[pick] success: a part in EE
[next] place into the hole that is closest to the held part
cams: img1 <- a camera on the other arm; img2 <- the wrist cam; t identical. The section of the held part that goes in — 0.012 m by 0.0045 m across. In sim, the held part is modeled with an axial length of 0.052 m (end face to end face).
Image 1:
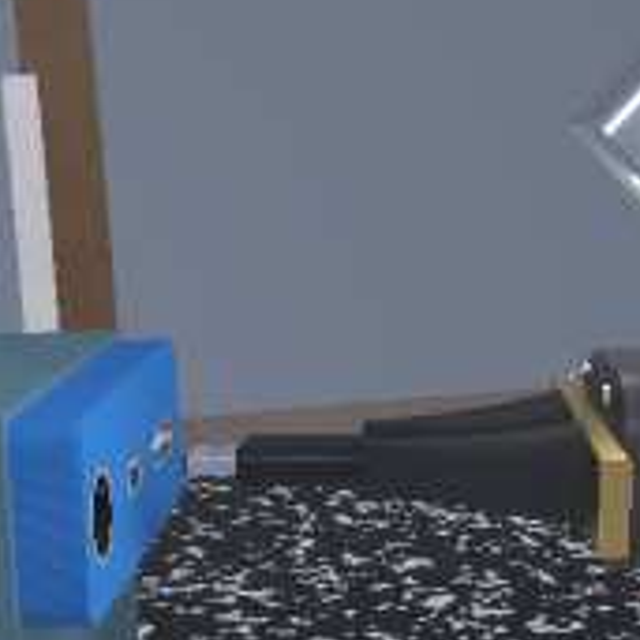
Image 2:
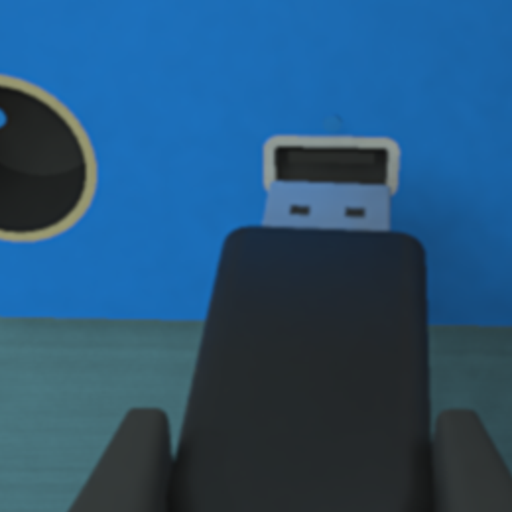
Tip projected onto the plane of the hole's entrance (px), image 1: (134,461)
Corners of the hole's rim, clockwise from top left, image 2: (273,145), (389,147), (386,190), (274,188)
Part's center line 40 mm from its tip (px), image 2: (304,472)
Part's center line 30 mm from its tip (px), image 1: (319,460)
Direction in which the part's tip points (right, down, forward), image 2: [0.06, -0.67, 0.74]
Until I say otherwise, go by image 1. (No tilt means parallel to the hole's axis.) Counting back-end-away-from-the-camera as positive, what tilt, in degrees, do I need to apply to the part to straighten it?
2 degrees
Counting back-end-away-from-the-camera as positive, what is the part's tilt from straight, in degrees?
-2 degrees
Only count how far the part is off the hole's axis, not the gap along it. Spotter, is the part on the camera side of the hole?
Yes
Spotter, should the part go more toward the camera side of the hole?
No
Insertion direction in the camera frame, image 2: [0.02, -0.68, 0.74]
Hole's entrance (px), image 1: (135,475)
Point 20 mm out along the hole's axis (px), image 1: (219,474)
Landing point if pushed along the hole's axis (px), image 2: (330,140)
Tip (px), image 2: (329,202)
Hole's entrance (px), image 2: (331,168)
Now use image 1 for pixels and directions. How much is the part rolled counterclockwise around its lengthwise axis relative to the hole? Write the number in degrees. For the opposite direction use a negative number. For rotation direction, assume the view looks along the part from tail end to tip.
0
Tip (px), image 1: (191,460)
